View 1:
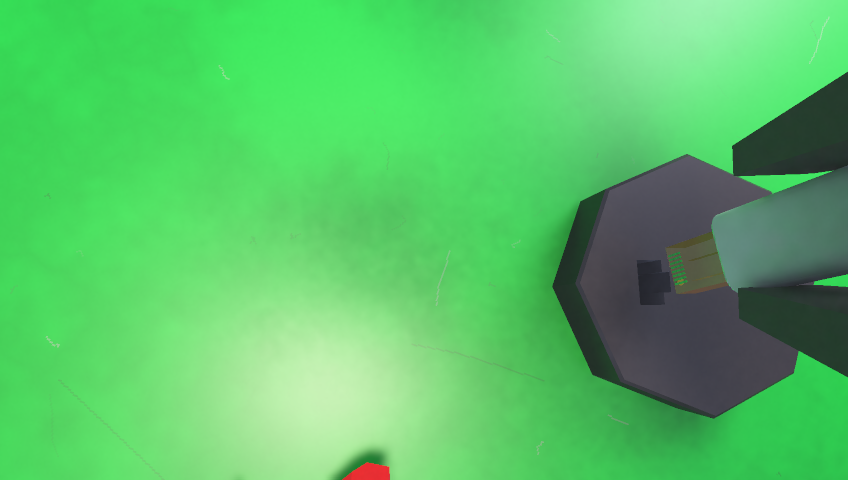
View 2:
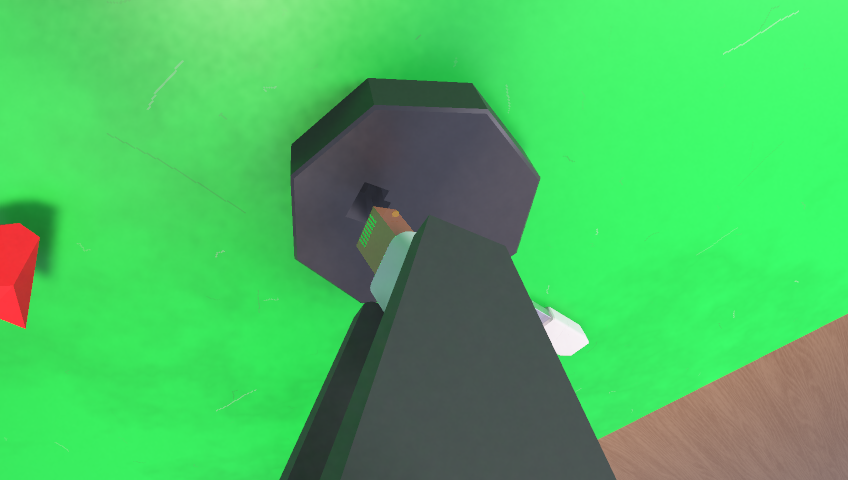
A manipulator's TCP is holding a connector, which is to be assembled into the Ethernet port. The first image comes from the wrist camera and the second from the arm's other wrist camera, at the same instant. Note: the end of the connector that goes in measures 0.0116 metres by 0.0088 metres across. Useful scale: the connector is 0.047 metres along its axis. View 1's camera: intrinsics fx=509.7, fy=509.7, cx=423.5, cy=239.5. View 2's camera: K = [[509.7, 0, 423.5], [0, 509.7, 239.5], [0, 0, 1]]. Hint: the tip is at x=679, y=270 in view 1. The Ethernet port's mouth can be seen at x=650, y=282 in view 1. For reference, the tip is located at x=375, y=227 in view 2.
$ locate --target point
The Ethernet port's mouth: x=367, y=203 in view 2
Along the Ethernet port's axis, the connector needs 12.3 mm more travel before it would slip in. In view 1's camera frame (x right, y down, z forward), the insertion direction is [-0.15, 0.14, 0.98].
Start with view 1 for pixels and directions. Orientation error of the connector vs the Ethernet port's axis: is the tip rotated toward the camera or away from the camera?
Toward
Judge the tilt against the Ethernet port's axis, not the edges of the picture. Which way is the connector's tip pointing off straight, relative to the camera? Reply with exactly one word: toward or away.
toward
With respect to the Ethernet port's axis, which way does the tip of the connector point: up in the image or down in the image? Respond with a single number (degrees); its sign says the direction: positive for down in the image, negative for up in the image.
8
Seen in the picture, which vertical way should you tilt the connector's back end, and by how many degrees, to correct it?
Down, 8°
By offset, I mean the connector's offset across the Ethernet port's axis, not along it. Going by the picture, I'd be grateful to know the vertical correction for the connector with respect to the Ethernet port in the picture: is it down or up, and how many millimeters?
Down, 2 mm
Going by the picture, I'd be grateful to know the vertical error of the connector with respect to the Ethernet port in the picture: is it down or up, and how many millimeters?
Up, 2 mm
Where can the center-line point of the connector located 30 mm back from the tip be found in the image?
x=807, y=233
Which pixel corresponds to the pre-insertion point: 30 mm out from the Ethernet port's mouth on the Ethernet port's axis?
x=733, y=273
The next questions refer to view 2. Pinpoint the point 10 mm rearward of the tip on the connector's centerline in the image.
x=392, y=250
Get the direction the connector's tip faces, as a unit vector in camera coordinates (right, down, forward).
[-0.47, -0.57, 0.67]
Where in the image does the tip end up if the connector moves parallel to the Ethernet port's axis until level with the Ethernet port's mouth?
x=370, y=198
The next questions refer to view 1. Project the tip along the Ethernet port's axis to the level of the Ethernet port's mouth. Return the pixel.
x=650, y=274
